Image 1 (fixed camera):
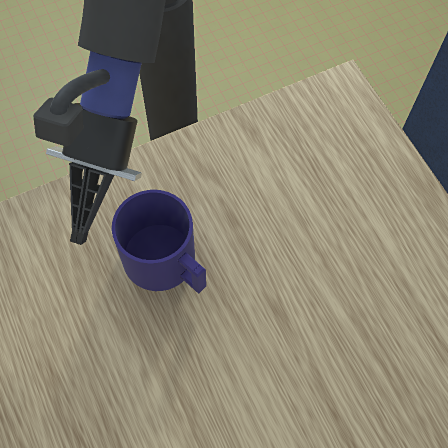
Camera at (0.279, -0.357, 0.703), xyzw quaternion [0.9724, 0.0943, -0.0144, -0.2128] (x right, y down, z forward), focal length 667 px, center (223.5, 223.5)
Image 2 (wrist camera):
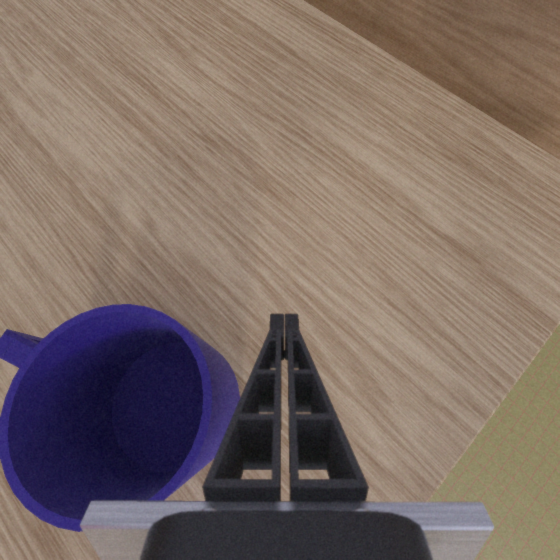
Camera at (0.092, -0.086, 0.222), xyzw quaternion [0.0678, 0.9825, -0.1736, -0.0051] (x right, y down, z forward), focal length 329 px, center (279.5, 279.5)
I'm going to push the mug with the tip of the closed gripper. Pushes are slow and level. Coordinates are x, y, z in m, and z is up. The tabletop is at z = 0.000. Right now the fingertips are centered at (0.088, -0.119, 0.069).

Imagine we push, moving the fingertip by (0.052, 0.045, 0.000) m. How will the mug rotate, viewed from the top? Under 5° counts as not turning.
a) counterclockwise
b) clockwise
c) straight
b

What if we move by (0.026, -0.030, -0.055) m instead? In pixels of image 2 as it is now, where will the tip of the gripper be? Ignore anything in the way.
(238, 303)
